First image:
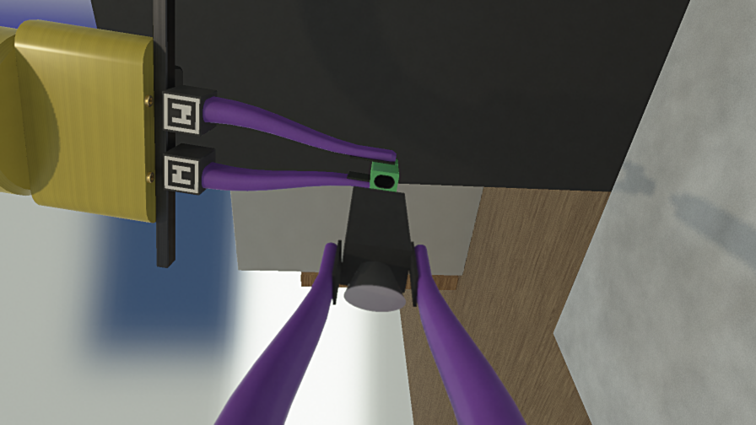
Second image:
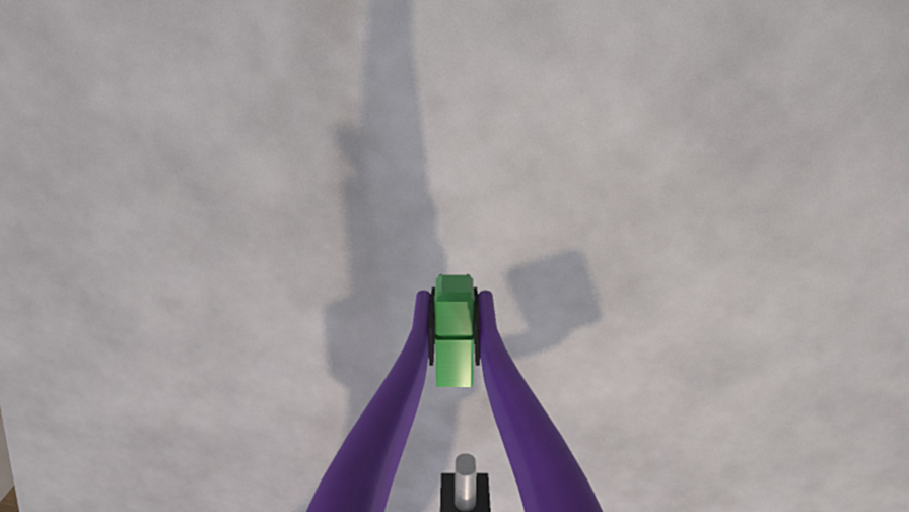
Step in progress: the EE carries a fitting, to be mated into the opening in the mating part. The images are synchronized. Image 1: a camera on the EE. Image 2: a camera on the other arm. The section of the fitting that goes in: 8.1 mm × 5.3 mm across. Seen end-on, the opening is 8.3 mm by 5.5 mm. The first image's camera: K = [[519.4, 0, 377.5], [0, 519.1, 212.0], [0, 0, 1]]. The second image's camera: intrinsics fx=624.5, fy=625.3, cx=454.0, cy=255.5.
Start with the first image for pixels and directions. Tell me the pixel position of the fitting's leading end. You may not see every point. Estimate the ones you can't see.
[376, 195]
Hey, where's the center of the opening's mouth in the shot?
[384, 181]
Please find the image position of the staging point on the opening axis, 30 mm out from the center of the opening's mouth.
[384, 207]
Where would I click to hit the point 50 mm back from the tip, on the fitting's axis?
[375, 255]
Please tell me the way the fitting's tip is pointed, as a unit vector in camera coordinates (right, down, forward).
[0.01, -0.37, 0.93]
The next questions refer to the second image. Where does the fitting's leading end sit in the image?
[465, 464]
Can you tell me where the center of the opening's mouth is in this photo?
[454, 372]
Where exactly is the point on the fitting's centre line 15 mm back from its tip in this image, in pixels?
[465, 508]
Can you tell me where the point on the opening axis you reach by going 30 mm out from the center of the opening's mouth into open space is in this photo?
[454, 467]
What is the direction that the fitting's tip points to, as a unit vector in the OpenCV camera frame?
[0.00, -0.90, -0.43]
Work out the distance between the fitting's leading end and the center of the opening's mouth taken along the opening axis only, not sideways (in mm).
25.6 mm
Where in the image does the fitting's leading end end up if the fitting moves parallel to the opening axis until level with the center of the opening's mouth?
[466, 380]
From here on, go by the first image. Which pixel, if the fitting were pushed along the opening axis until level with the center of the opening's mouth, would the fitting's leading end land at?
[377, 174]
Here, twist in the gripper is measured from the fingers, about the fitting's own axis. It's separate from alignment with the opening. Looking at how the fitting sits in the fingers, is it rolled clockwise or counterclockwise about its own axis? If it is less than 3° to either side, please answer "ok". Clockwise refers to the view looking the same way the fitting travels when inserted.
Clockwise
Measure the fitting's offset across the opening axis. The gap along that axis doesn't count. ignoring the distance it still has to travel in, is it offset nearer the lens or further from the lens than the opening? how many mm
nearer the lens, 3.2 mm
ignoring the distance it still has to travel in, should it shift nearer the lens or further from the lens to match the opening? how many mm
further from the lens, 3.2 mm
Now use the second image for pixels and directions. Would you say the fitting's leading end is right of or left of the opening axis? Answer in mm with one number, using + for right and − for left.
2.8
